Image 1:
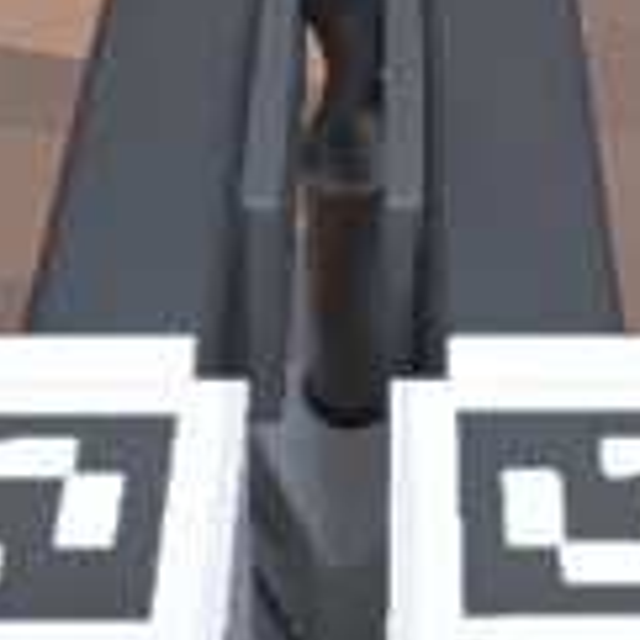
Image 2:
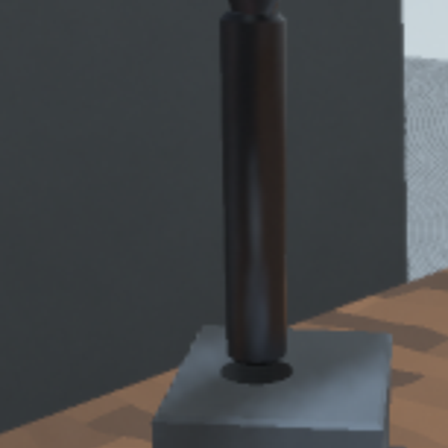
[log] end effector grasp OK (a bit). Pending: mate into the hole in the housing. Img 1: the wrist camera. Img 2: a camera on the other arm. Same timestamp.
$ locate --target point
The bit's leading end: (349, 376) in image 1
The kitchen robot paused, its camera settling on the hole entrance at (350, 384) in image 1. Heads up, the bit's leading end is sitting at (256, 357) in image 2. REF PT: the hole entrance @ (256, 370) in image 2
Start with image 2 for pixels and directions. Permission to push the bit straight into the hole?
Yes. It's lined up and straight, so guide it straight in.
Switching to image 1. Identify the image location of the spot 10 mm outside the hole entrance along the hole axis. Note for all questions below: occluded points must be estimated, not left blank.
(349, 326)
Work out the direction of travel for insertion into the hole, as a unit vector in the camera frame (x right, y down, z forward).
[-0.06, 0.60, 0.79]
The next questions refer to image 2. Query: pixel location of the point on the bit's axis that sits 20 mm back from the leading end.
(254, 161)
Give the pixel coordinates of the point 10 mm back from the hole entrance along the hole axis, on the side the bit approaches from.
(255, 276)
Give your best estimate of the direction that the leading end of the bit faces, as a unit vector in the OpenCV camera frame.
[-0.03, 0.92, 0.39]
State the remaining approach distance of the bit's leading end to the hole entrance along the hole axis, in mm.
1 mm
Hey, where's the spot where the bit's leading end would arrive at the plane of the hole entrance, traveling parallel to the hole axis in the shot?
(256, 370)
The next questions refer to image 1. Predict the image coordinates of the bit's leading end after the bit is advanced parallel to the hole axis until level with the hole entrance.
(350, 384)
